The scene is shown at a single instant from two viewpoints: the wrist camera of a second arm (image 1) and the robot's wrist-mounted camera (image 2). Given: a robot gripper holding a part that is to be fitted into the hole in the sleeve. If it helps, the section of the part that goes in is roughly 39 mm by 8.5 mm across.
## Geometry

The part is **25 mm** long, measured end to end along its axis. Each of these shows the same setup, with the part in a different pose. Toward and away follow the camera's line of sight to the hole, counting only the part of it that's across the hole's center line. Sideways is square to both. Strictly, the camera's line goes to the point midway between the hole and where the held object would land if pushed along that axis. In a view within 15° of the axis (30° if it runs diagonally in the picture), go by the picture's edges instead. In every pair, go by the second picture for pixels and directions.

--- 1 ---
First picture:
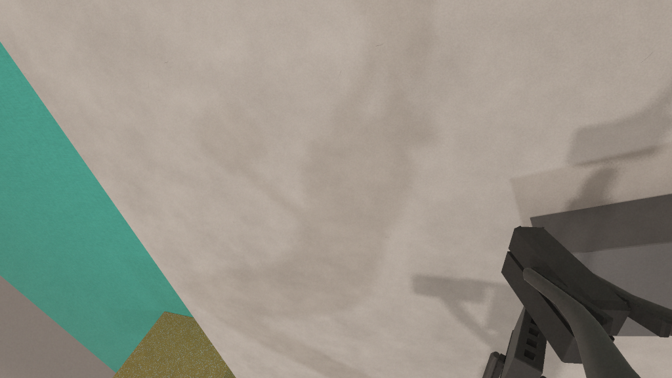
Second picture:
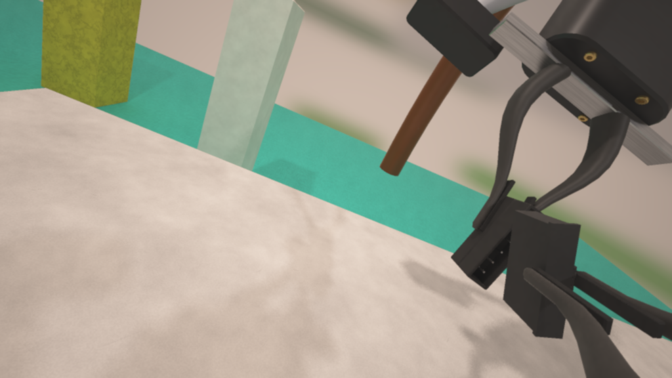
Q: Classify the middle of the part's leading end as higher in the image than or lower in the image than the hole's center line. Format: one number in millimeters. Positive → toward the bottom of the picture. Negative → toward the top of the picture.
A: 0

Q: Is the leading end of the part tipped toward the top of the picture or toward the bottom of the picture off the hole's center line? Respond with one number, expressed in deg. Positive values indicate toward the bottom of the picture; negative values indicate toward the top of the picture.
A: 0.0

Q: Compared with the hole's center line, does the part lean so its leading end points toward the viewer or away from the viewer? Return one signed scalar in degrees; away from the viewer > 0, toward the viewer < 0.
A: 2.4

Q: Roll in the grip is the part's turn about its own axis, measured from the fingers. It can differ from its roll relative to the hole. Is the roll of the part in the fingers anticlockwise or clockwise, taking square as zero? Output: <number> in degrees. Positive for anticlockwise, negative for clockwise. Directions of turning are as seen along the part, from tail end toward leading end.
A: 0.0
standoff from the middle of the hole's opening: 9 mm

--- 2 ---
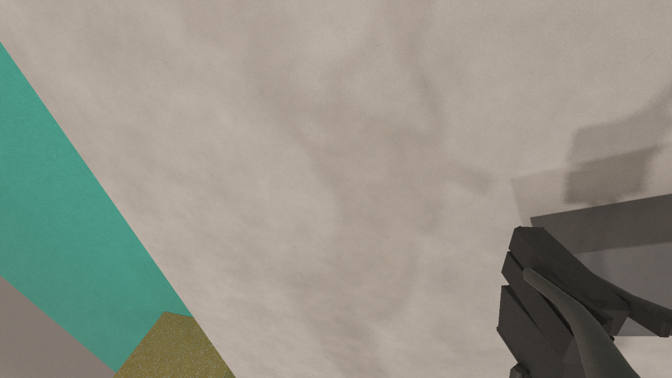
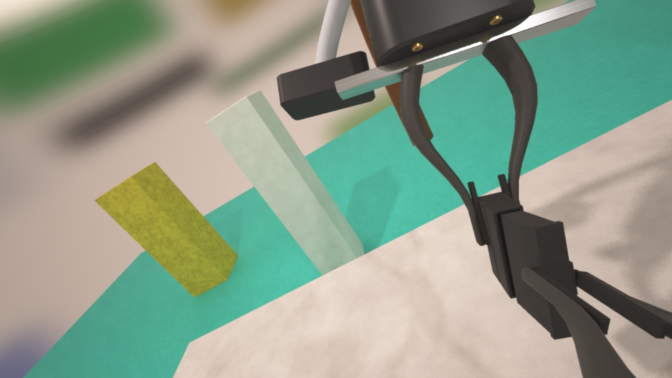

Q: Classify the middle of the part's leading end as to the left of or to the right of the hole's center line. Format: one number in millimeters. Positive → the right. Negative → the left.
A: 0

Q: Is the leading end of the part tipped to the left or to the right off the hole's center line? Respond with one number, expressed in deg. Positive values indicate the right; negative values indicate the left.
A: -8.8

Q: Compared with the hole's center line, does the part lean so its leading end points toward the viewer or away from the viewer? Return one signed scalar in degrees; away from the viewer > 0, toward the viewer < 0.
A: 2.1

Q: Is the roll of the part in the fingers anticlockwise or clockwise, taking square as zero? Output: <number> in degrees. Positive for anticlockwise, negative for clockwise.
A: 16.1
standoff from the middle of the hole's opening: 3 mm

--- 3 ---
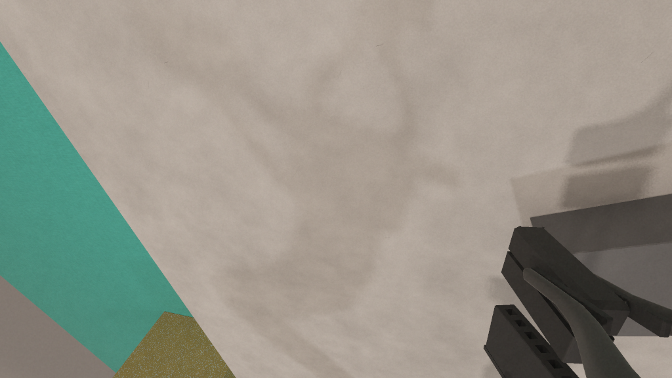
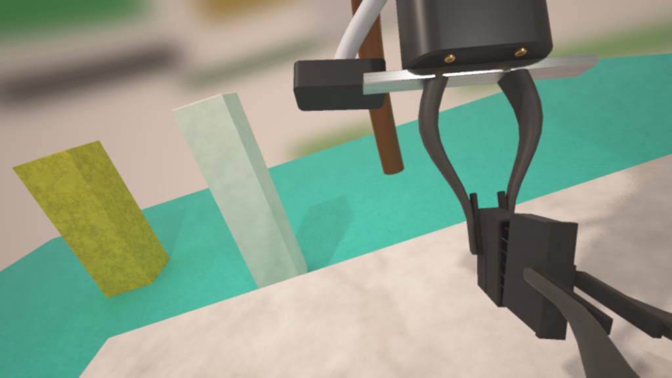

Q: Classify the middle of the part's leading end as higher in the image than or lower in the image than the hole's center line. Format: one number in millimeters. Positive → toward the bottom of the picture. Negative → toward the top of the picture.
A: -3

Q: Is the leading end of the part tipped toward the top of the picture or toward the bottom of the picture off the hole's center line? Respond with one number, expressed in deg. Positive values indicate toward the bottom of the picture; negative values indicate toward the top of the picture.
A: 3.9

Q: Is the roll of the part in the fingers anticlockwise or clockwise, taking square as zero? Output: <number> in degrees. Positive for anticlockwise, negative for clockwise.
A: 0.0
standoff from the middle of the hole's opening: 9 mm

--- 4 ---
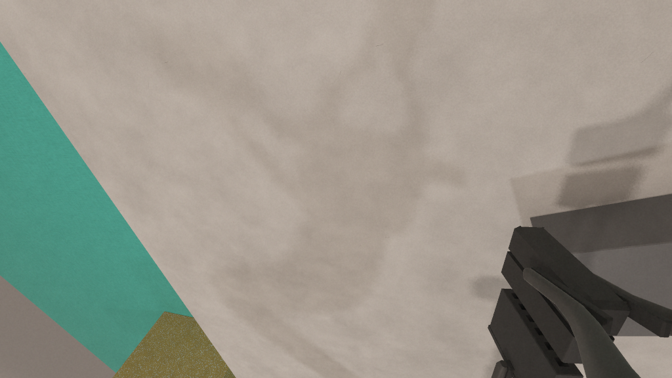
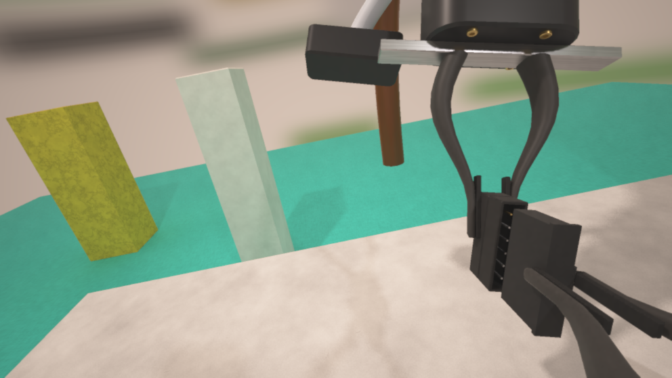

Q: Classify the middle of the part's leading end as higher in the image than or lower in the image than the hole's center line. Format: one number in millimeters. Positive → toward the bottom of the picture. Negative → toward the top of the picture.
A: 0

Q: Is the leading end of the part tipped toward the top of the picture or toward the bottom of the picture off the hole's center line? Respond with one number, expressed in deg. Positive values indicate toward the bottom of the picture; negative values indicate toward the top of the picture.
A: 0.0

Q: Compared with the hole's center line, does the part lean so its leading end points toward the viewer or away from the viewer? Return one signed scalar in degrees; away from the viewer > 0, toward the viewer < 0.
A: 0.0

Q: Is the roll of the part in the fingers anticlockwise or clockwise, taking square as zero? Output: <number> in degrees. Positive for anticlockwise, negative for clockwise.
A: 0.0
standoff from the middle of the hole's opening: 7 mm

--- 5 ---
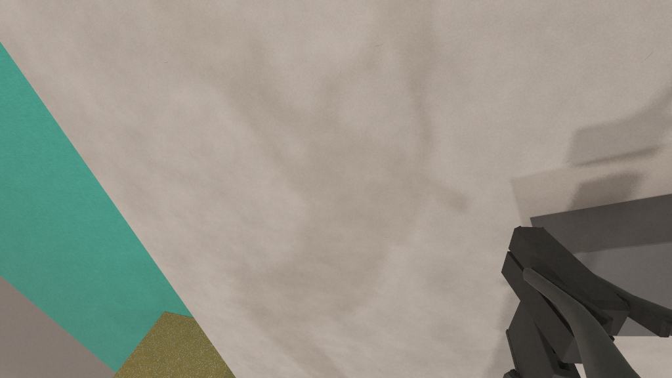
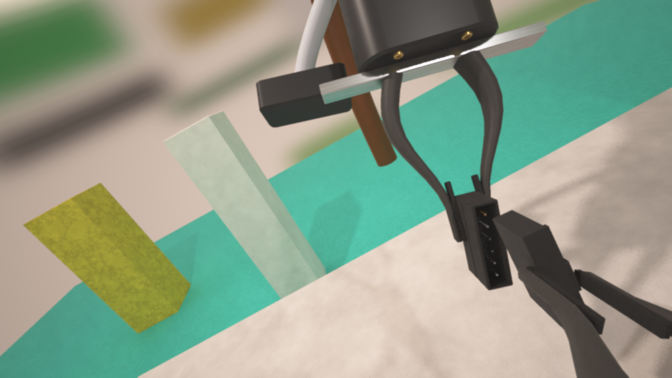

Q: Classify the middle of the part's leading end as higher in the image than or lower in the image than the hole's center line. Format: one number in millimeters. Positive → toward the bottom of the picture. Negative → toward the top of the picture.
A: -4

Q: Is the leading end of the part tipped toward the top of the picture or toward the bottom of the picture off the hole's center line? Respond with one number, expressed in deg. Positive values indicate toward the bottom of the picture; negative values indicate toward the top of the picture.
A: -2.4

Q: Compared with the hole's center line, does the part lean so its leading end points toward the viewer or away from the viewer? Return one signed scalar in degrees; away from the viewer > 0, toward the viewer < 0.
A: 2.0

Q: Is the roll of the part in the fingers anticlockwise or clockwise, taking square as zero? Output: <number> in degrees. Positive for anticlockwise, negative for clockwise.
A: 31.2
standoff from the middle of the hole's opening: 11 mm

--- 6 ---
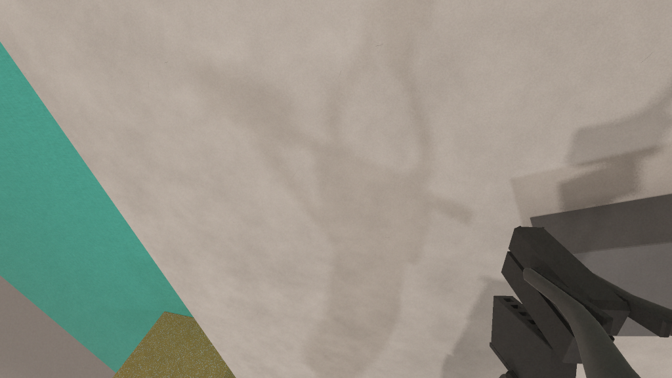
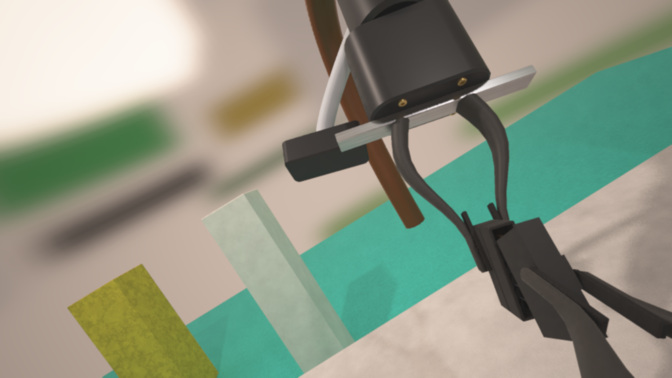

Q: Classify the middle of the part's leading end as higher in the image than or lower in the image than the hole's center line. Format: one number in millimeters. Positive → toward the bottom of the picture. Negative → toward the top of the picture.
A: 3

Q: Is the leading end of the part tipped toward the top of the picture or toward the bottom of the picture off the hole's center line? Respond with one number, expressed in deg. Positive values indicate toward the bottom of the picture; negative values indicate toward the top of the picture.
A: 15.0

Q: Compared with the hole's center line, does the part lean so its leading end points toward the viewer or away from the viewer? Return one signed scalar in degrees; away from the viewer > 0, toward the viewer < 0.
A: 11.1

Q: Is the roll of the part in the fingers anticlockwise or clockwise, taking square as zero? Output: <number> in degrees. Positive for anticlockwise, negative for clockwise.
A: 18.0
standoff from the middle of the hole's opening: 8 mm
